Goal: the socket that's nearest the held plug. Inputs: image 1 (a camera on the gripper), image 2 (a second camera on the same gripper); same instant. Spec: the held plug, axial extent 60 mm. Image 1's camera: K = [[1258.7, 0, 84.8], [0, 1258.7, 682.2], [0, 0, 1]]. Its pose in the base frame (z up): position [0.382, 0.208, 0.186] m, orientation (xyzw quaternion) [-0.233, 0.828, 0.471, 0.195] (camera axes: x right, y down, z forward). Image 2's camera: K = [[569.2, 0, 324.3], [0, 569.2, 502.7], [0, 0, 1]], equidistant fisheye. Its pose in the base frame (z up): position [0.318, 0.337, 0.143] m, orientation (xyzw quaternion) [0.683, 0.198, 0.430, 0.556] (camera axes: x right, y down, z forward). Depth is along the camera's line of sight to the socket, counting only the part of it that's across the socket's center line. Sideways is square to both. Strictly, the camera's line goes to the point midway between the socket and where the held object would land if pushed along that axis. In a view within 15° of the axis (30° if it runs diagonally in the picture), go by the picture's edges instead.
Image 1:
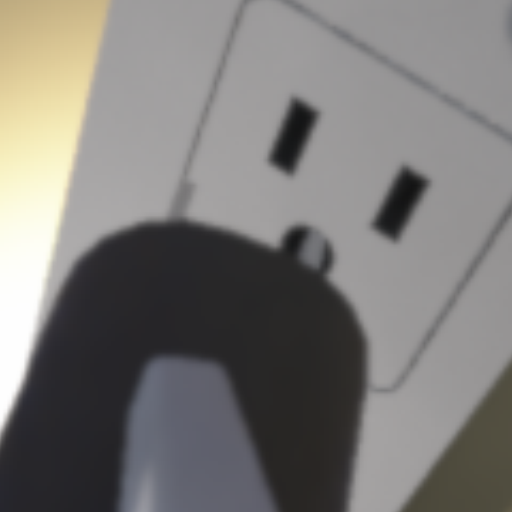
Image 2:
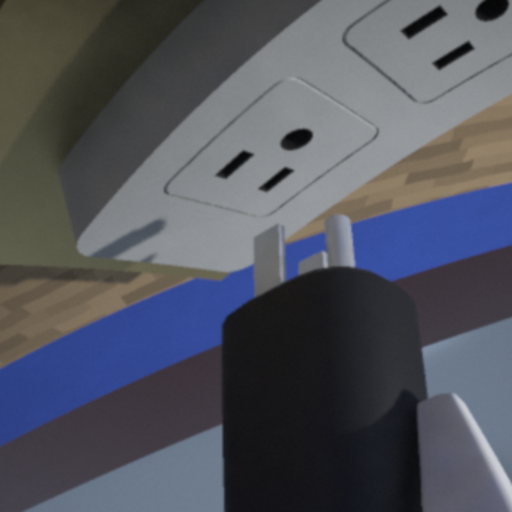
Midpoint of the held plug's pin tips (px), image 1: (222,278)
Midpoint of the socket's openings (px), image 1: (326,210)
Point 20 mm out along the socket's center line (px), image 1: (232,317)
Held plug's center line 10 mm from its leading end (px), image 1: (204,339)
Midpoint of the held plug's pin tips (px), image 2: (312,233)
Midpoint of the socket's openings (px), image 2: (274,157)
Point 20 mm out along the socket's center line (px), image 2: (311,237)
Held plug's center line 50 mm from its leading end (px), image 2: (329,495)
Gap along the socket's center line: 17.6 mm
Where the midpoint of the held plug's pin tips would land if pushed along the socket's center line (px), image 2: (280,164)
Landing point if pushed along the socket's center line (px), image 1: (306,187)

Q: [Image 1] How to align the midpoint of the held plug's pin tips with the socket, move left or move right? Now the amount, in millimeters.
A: Right, 3.2 mm

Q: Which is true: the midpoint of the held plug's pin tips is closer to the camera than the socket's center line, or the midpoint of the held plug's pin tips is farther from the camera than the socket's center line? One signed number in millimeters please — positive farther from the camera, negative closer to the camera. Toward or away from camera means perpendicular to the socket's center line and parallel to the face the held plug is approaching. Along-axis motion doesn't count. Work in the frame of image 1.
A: -0.3

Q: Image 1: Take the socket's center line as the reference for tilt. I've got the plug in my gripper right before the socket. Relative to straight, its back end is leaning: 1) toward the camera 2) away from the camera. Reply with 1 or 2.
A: 1

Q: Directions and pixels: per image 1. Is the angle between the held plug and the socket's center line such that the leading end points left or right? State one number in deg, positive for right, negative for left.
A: -15

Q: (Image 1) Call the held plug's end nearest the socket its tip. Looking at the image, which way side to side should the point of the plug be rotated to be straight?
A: Right
